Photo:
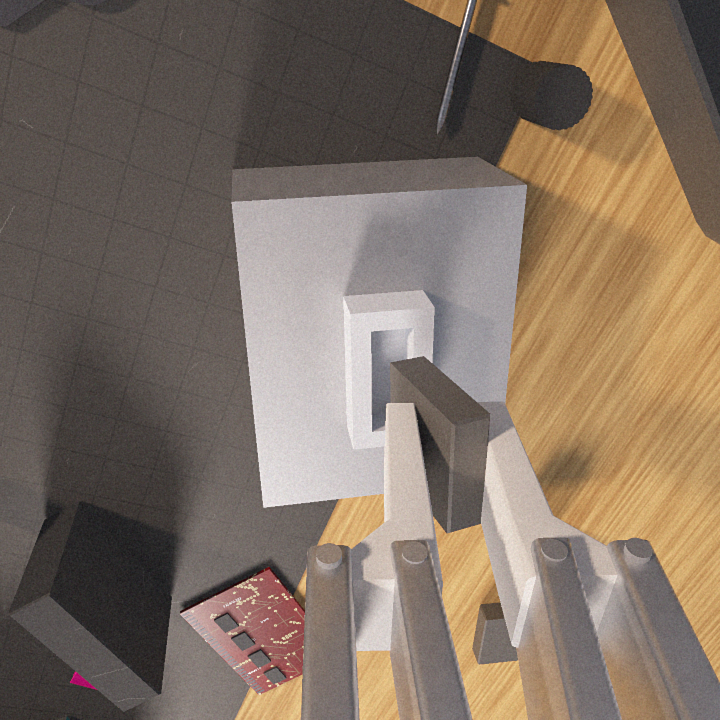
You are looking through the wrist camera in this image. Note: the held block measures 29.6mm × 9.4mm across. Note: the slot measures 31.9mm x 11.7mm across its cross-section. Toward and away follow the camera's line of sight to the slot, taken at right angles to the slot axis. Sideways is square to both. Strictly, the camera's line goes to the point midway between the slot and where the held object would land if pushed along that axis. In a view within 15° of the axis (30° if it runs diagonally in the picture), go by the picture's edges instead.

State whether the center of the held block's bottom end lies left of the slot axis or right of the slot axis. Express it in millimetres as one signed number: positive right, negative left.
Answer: 0.5
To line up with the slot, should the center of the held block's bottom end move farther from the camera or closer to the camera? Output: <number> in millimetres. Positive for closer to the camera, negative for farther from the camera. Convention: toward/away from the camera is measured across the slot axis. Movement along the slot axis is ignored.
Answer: 2.3
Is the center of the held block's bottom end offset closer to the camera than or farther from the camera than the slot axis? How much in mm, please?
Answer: farther, 2.3 mm
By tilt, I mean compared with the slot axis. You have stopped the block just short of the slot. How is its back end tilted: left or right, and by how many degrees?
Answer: Right, 12°
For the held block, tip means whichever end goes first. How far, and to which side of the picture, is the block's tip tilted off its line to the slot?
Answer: 12° to the left
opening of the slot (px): (392,381)
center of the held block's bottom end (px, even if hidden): (405,408)
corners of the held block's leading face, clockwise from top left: (391,363), (420,357), (418,450), (391,457)
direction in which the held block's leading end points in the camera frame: [-0.35, -0.39, 0.85]
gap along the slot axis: 11.6 mm
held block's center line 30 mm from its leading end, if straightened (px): (435,477)
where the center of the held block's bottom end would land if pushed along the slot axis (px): (396,387)
